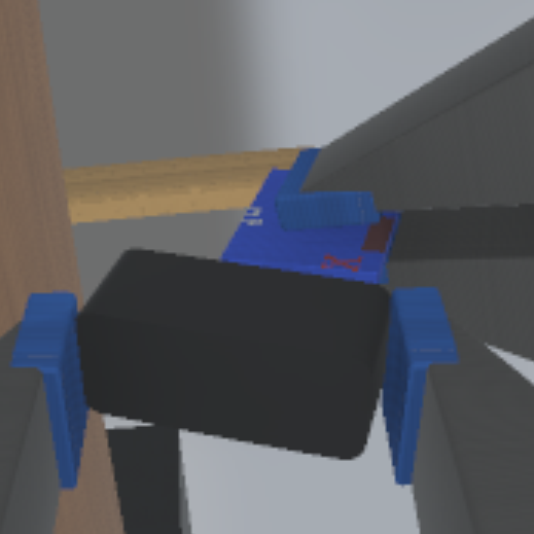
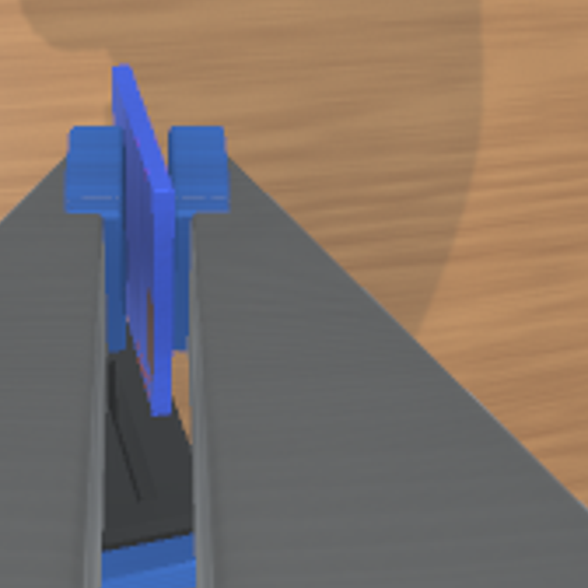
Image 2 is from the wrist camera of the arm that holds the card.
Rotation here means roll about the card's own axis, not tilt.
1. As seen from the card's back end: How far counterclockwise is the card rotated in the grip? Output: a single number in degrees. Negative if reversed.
11
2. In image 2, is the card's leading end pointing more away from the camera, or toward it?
away
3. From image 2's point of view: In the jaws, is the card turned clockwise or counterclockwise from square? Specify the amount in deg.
counterclockwise, 11°
